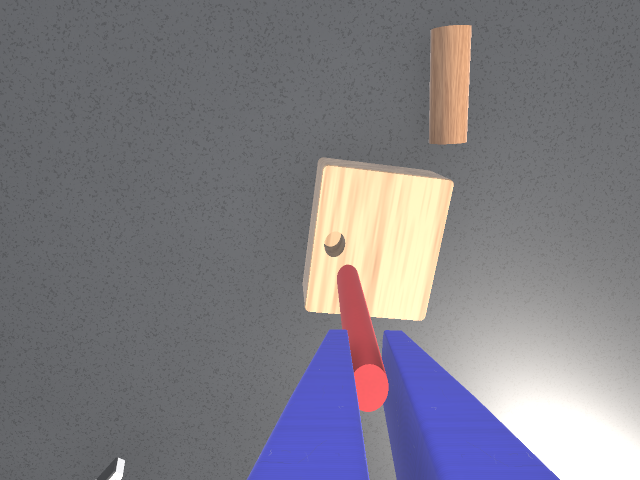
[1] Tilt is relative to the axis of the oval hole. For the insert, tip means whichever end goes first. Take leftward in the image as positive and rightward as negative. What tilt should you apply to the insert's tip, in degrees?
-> 3°
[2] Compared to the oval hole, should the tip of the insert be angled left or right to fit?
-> Left.
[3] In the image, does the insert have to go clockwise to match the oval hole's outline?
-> Yes.
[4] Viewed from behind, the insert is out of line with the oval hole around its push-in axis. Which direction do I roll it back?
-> Clockwise
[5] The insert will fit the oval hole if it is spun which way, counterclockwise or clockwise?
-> clockwise
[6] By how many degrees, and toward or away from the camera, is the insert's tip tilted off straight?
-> 6 degrees, away from the camera.
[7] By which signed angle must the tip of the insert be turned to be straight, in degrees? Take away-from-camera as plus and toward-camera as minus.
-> -6°
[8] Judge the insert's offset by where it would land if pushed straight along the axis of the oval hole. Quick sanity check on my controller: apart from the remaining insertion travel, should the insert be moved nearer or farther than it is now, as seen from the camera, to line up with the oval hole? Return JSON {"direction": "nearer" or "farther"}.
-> {"direction": "nearer"}
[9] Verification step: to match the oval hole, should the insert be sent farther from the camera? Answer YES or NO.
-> NO
